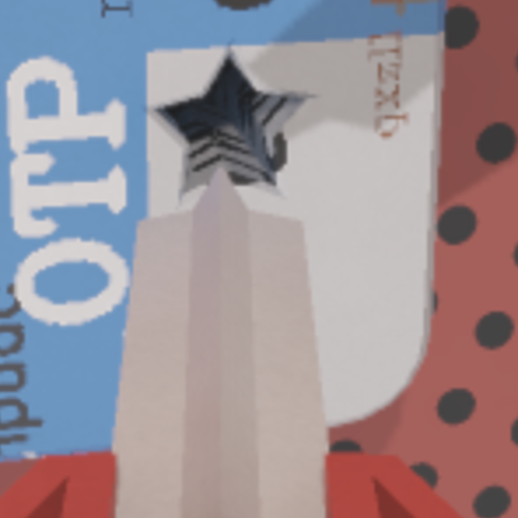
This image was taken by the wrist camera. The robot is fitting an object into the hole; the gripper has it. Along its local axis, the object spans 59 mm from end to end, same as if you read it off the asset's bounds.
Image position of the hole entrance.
(232, 130)

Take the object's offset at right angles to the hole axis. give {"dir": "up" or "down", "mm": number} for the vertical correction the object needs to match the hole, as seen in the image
{"dir": "up", "mm": 4.2}

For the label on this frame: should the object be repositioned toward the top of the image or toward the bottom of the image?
Top

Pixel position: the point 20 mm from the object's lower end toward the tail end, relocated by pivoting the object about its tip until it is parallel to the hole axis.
(279, 345)

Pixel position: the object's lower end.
(220, 245)

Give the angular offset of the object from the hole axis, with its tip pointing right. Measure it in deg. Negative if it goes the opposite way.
13

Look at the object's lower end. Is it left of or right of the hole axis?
left

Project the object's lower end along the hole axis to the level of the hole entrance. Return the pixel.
(180, 177)

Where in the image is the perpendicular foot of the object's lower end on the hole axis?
(278, 193)

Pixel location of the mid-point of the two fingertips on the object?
(220, 498)

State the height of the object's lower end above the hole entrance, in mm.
16.8

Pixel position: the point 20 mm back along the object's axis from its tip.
(220, 347)
